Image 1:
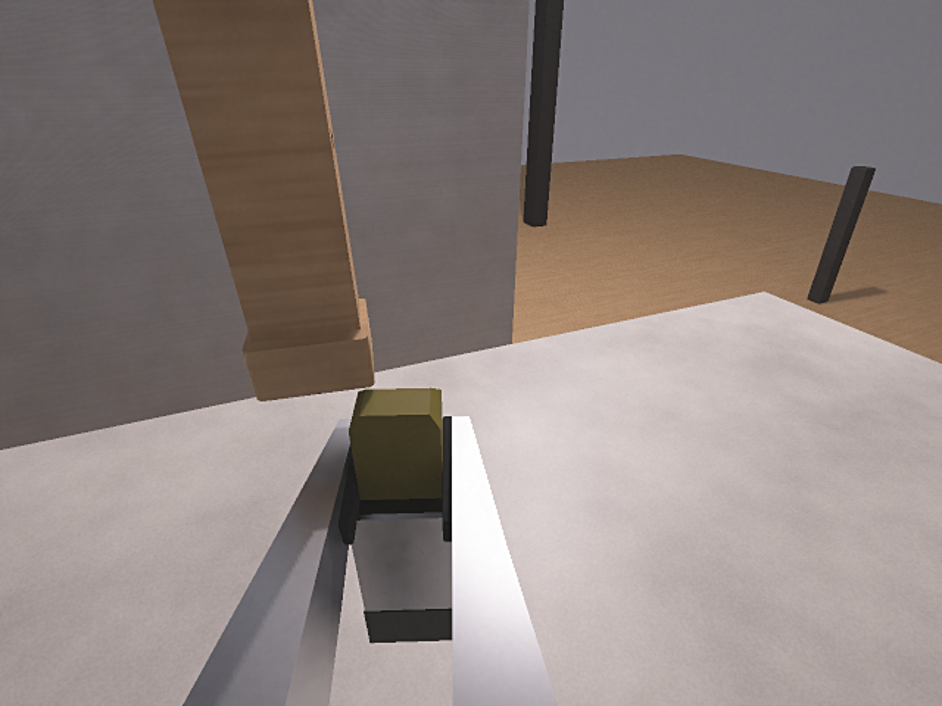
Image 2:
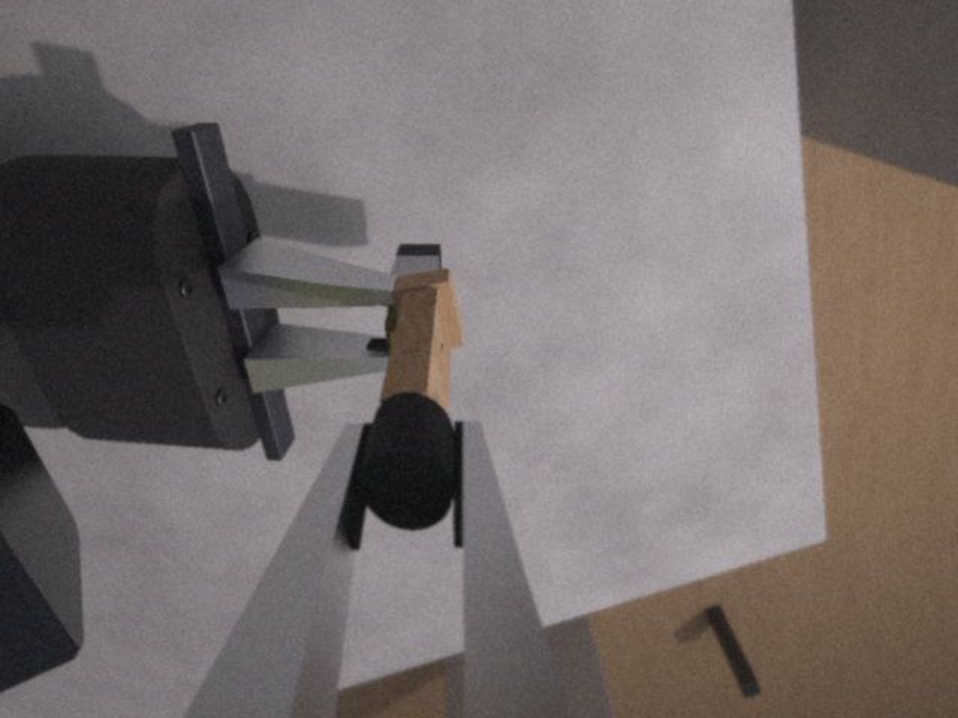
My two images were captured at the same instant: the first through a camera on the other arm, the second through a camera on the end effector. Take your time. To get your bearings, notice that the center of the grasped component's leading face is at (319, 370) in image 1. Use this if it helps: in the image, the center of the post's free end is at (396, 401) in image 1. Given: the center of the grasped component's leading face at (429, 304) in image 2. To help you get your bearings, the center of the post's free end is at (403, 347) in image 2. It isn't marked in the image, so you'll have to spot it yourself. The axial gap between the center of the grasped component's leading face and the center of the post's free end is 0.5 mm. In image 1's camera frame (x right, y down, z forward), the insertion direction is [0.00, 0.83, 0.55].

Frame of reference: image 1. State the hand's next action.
Turn the grasped component 9° clockwise, as seen from its tail end. Shift the grasped component 11 mm right and 11 mm towards the camera. Then slide it straight on.

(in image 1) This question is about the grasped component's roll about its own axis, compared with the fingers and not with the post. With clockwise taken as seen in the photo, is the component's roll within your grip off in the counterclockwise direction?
Yes

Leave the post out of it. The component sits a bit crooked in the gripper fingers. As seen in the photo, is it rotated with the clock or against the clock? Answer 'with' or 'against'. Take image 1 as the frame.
against

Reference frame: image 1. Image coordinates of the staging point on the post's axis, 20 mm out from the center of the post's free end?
(383, 280)

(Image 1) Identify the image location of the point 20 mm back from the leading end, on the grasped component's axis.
(293, 253)

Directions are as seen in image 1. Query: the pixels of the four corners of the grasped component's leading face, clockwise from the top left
(268, 355), (372, 342), (375, 387), (256, 403)

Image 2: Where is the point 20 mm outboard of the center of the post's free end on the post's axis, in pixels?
(393, 391)

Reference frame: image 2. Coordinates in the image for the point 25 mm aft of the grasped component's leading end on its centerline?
(423, 354)

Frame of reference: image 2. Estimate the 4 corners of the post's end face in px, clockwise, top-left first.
(389, 331), (414, 331), (416, 363), (393, 363)

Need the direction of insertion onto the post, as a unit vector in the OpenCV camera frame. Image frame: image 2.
[0.00, -0.53, 0.85]

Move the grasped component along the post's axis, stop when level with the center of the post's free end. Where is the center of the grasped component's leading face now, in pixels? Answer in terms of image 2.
(429, 303)

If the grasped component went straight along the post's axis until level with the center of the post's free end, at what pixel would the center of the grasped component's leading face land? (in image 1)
(319, 373)
